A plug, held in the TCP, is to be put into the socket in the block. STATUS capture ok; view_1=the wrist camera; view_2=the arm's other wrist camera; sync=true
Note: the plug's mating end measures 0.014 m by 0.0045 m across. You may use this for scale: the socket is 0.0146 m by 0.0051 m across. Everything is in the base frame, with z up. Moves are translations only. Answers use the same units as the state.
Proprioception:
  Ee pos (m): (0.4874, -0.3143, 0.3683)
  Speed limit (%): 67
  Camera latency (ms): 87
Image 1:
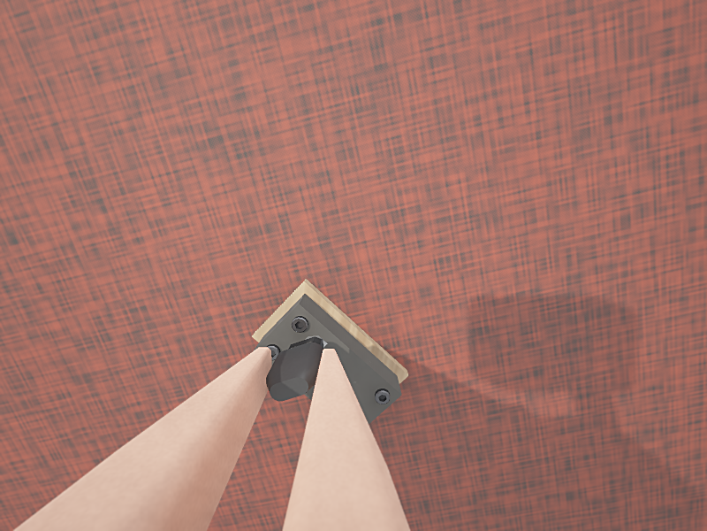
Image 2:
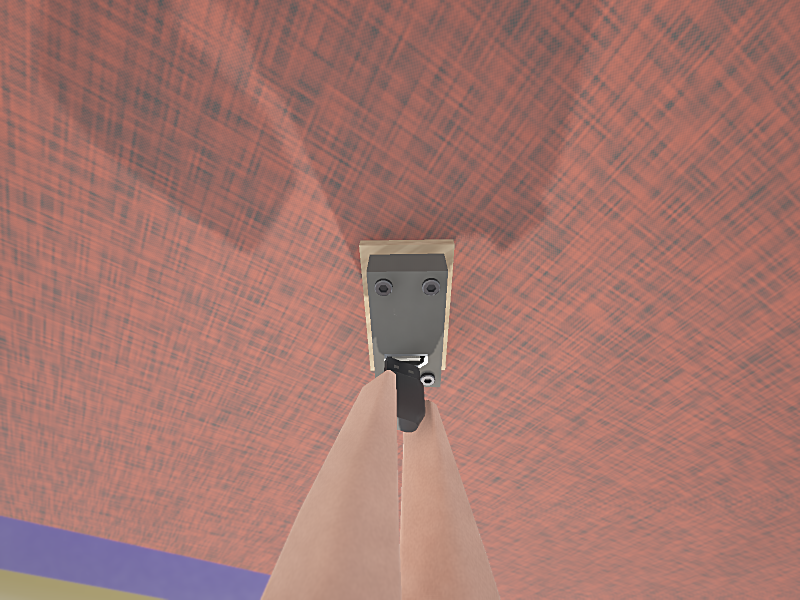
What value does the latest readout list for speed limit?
67%
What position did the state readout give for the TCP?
(0.4874, -0.3143, 0.3683)
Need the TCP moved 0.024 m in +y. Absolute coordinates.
(0.4874, -0.2903, 0.3683)
